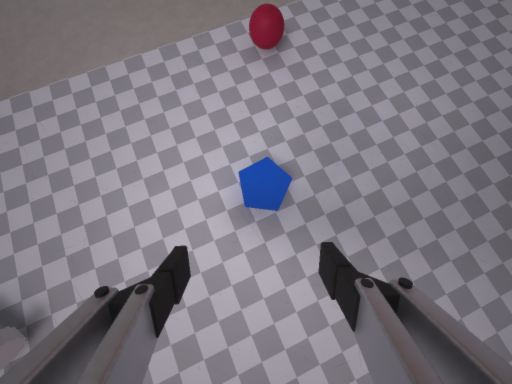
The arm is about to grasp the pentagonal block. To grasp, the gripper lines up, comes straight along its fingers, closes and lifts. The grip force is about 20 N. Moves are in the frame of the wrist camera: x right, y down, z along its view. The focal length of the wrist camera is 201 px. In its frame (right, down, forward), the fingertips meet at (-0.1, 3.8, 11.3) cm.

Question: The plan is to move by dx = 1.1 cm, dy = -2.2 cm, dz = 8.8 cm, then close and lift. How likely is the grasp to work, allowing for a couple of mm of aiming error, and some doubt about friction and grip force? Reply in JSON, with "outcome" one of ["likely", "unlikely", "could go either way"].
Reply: {"outcome": "unlikely"}

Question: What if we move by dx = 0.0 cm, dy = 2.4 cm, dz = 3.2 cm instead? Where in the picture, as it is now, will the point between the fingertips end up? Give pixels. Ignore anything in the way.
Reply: (254, 278)

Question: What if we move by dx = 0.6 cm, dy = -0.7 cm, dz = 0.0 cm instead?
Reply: (265, 246)

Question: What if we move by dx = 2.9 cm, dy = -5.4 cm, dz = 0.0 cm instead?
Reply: (305, 164)

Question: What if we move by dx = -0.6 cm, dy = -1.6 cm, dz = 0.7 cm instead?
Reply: (243, 229)
